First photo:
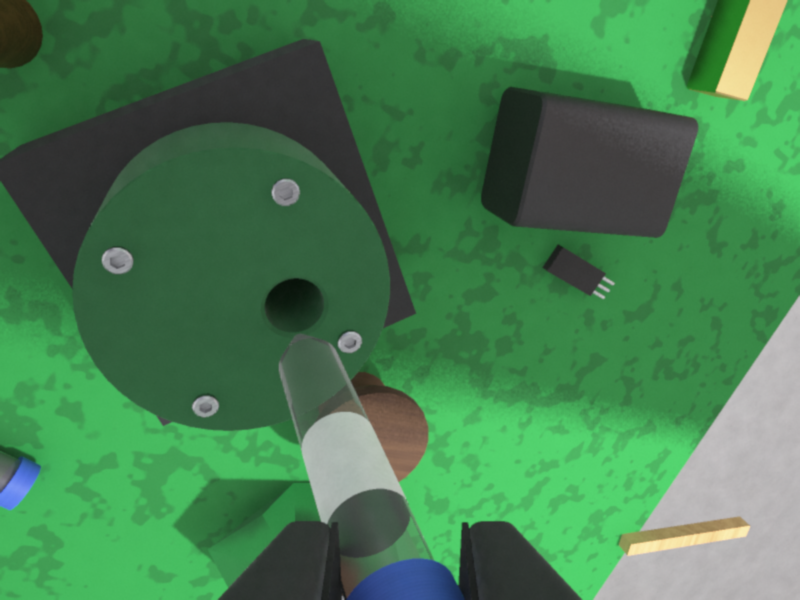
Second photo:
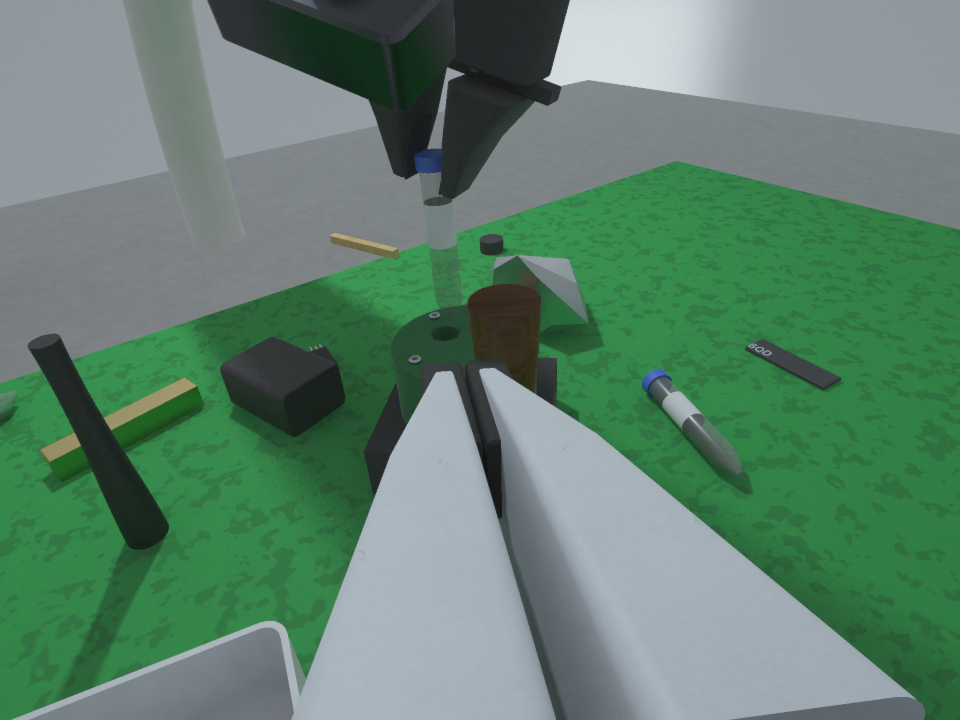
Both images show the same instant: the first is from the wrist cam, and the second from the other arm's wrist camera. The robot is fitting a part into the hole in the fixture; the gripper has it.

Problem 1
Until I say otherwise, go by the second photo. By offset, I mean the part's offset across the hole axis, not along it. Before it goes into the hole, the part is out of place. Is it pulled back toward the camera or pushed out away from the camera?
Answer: Pushed out
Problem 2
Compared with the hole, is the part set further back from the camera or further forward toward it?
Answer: Further back
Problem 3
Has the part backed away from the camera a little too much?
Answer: Yes
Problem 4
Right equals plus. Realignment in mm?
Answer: -3.9 mm
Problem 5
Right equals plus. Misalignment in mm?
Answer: 3.9 mm
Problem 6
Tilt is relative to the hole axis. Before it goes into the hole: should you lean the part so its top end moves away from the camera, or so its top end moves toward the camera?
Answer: toward
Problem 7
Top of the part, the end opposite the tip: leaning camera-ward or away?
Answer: Away
